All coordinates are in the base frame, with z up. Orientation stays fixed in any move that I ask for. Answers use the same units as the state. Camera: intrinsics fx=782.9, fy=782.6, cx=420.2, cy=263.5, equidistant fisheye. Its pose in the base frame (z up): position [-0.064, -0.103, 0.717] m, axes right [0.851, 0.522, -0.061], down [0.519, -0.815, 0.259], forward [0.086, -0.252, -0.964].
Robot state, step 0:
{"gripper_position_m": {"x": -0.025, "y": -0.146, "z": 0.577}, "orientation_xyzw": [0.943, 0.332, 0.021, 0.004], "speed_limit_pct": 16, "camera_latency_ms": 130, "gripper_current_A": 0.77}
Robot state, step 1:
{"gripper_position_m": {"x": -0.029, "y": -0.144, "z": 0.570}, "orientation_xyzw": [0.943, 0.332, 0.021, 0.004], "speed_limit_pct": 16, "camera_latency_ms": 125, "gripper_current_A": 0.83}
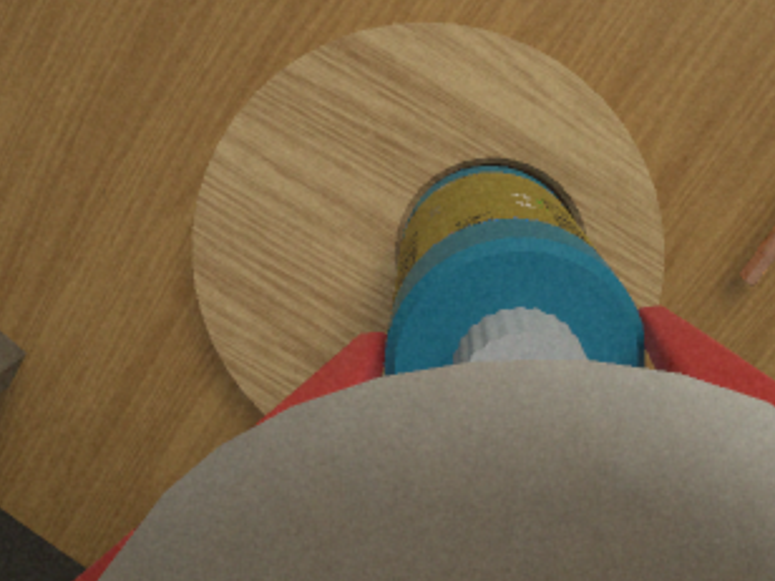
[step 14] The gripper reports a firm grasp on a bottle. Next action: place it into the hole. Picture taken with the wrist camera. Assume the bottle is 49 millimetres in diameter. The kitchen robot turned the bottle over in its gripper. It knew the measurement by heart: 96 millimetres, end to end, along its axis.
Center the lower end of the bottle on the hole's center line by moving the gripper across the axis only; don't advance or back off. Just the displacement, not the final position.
{"x": 0.002, "y": -0.001, "z": 0.000}
